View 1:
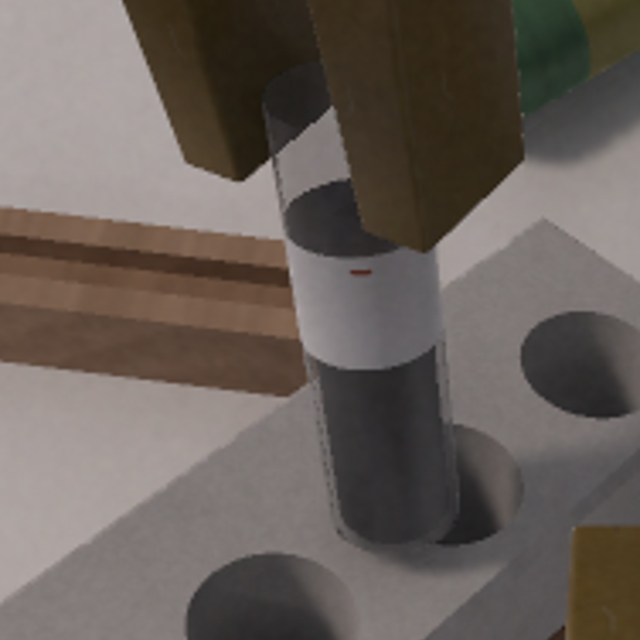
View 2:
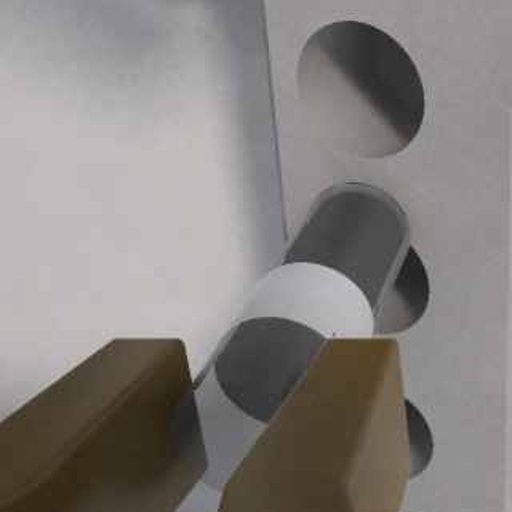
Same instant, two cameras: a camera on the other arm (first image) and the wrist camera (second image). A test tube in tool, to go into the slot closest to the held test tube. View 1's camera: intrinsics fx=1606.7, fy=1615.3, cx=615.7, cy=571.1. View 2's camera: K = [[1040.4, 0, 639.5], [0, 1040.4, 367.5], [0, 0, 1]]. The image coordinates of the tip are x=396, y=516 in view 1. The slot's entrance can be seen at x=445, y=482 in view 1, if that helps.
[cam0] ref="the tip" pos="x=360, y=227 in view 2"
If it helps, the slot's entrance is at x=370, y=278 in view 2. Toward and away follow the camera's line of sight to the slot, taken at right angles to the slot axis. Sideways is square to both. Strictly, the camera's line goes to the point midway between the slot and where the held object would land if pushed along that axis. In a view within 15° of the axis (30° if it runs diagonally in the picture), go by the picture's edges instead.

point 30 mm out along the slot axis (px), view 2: x=257, y=381
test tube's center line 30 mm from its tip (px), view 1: x=366, y=282
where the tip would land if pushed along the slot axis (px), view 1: x=395, y=525
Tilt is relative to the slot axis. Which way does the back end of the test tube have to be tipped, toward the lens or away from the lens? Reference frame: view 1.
Toward the lens
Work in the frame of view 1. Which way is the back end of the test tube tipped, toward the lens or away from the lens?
Away from the lens
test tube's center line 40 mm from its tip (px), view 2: x=273, y=388
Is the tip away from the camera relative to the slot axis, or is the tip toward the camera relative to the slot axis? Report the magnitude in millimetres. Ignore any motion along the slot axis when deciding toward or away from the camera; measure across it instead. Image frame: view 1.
toward, 6.8 mm
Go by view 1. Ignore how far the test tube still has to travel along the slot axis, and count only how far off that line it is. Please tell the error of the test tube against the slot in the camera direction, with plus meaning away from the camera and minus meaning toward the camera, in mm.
-6.8 mm
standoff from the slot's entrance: 1.6 mm
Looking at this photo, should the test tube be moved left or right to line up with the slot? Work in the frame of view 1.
It should be moved right.
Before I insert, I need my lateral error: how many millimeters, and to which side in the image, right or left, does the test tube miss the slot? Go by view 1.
5.0 mm, left
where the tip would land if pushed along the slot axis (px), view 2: x=366, y=223
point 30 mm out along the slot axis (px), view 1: x=468, y=288
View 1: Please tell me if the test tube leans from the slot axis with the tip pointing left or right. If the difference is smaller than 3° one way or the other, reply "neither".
right
